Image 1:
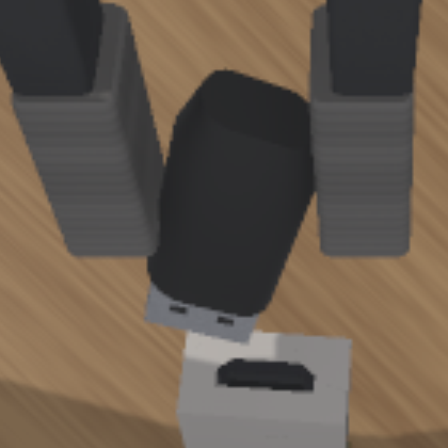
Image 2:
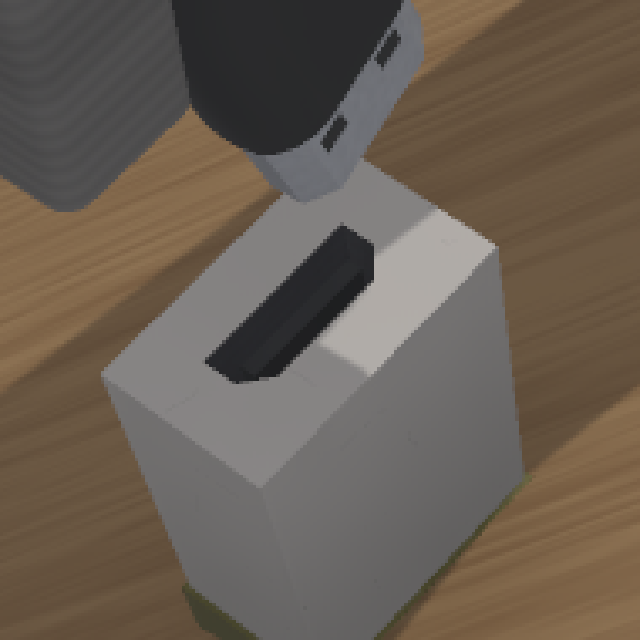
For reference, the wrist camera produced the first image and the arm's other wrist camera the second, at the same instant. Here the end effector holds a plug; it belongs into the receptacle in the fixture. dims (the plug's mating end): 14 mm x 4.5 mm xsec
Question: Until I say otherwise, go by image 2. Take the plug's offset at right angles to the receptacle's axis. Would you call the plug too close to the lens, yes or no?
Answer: No
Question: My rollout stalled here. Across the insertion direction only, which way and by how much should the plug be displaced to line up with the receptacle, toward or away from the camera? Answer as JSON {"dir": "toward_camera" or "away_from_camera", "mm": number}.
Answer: {"dir": "toward_camera", "mm": 5.4}
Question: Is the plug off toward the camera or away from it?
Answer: away
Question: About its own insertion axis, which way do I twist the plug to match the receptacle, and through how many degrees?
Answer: Clockwise, through 3 degrees.
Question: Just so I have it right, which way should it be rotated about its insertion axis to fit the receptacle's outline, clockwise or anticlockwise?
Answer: Clockwise
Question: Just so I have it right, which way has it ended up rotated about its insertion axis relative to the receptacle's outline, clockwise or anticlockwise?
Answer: Anticlockwise
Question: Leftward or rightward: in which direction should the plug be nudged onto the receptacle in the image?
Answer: Leftward
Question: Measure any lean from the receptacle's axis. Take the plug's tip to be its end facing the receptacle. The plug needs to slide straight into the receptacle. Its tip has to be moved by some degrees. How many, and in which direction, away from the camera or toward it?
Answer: 10 degrees, toward the camera.
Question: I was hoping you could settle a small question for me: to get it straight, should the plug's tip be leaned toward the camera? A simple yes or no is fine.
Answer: Yes
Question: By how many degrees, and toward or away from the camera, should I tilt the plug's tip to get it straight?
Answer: 10 degrees, toward the camera.
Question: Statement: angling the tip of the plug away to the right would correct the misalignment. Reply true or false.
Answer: false
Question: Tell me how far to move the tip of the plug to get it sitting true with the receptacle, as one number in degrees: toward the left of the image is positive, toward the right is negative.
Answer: 15°
